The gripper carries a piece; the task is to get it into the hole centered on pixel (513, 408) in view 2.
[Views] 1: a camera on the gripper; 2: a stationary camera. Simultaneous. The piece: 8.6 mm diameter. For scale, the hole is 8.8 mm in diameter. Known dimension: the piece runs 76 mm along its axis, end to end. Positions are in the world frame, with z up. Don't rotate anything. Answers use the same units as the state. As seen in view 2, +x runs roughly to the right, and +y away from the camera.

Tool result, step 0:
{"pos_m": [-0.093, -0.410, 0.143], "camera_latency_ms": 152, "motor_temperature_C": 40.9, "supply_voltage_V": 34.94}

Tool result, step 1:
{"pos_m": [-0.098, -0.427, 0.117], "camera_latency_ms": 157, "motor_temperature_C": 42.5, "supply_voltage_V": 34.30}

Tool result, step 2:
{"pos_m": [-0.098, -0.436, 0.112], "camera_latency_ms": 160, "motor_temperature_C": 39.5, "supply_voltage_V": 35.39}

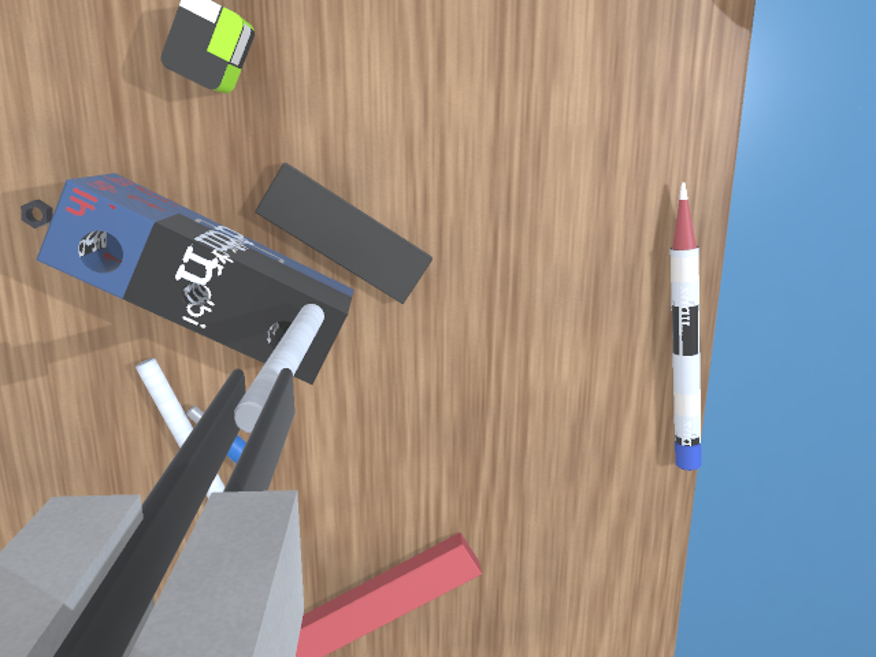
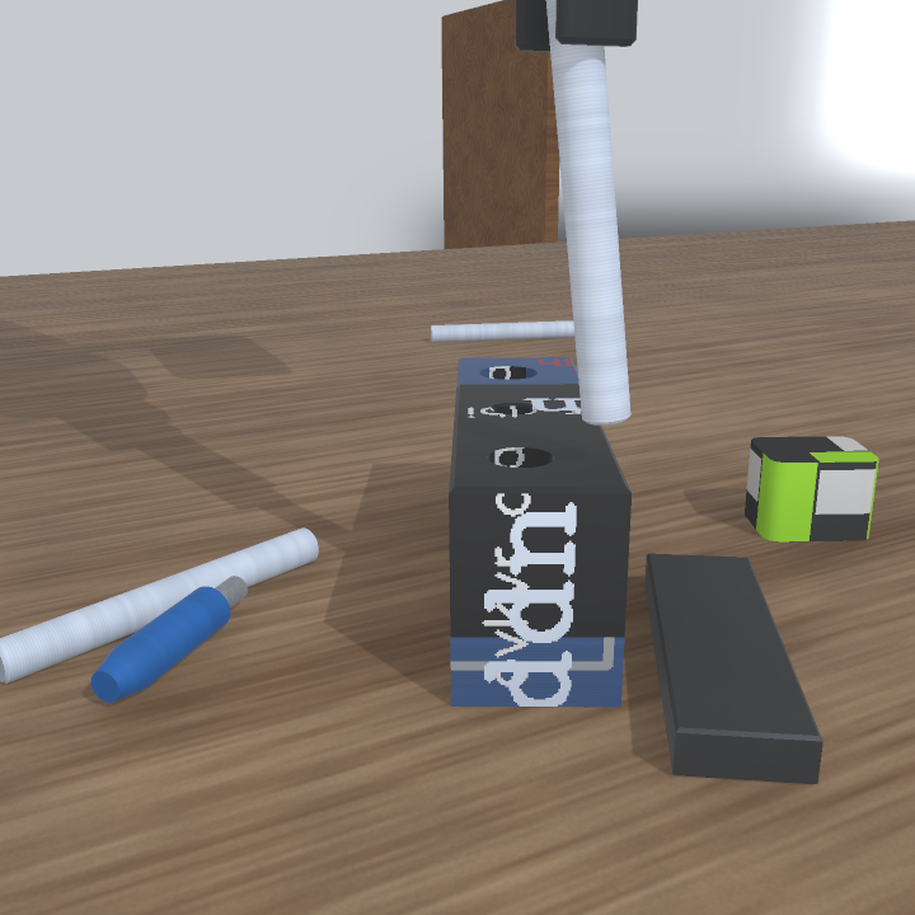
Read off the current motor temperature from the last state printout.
39.5 C
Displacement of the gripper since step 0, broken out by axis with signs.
[-0.005, -0.026, -0.031]
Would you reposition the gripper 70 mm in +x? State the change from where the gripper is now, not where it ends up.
[0.070, 0.000, 0.000]
